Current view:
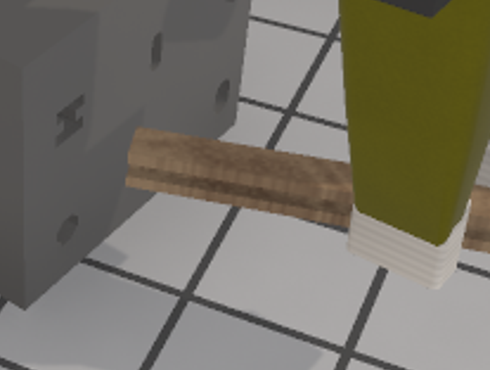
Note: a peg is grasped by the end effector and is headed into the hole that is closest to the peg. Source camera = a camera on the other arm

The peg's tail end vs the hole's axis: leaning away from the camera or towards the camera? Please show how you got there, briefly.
If it were straight, the peg would be seen about 65° from end-on
It's seen about 83° from end-on
Its tail end leans 83 - 65 = 18° away from the camera, so its tip points towards the camera
=> away
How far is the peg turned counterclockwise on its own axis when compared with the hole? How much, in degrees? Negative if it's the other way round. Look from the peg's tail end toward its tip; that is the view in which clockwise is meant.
-1
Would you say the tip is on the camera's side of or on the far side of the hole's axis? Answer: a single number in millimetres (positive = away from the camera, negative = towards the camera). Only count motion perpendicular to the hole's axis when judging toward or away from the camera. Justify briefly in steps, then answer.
Tip at (131, 156), hole at (69, 120)
Gap along the axis ≈ 18.3 mm
Pushed straight in, it lands at (63, 121)
Its miss has a component of 5.7 px towards the camera
Scale that way ≈ 2.14 px/mm
Offset = 5.7 / 2.14 = 2.7 mm
=> -2.7
